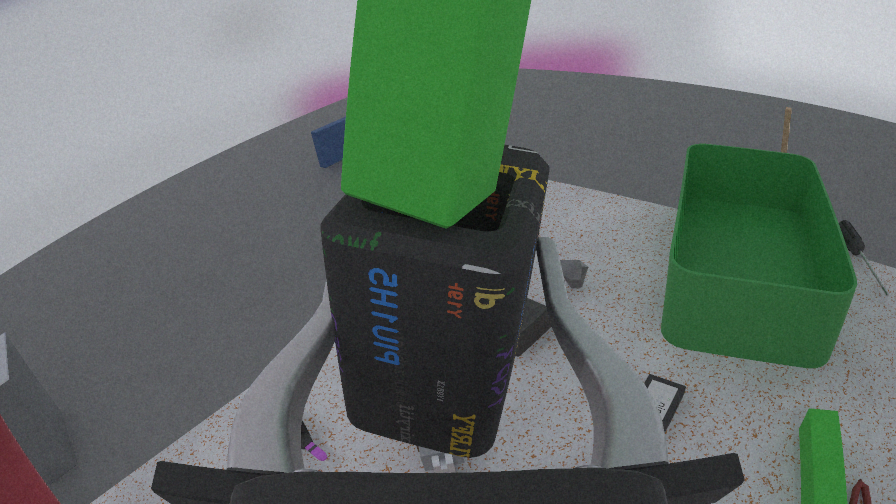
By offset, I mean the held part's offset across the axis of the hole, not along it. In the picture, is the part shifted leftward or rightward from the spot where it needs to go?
It's shifted leftward.

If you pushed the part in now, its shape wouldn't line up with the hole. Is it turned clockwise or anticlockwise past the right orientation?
It's turned clockwise past it.

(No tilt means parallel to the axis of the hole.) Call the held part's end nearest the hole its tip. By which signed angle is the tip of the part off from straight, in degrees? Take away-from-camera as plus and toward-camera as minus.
-6°

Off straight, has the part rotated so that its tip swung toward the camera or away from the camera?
Toward the camera

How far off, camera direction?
6.2 mm too close to the camera.

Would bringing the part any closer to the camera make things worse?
Yes

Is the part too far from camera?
No

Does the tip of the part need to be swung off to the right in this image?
Yes.

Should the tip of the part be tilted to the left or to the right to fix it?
The tip should be tilted to the right.

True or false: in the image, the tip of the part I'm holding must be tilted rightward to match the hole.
True
